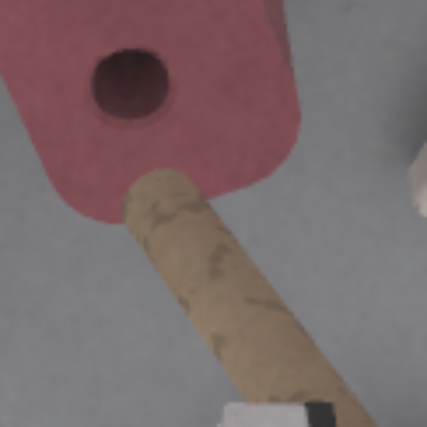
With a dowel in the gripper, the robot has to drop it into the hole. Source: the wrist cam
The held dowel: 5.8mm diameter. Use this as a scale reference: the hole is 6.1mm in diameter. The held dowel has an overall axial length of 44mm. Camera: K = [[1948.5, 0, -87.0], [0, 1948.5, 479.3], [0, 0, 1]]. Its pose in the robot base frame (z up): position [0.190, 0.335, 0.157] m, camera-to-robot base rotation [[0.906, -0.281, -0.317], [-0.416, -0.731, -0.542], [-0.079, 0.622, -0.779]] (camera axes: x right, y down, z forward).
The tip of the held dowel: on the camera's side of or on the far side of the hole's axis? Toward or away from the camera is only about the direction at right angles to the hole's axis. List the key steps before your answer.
Tip at (159, 203), hole at (130, 88)
Gap along the axis ≈ 10.2 mm
Pushed straight in, it lands at (156, 136)
Its miss has a component of 49.5 px away from the camera
Scale that way ≈ 11.6 px/mm
Offset = 49.5 / 11.6 = 4.3 mm
Answer: Far side

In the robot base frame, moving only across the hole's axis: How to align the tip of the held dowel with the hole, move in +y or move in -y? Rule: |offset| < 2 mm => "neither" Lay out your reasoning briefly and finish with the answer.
Move right ≈ -1.9 mm, along [0.94, -0.33, 0.00]
Move away from the camera ≈ -4.3 mm, along [-0.33, -0.94, 0.00]
y: -1.9 × -0.33 + -4.3 × -0.94 = 4.7 mm
Answer: +y

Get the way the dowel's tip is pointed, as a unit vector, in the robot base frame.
[-0.30, 0.12, -0.94]

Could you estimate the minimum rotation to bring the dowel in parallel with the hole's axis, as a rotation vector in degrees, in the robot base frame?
[-7, -18, 0]

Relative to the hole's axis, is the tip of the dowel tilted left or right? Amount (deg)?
19° left

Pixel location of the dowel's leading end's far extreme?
(159, 236)

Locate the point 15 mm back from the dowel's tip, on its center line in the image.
(235, 310)

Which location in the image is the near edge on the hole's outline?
(129, 52)

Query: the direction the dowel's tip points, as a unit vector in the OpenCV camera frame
[-0.25, -0.59, 0.77]
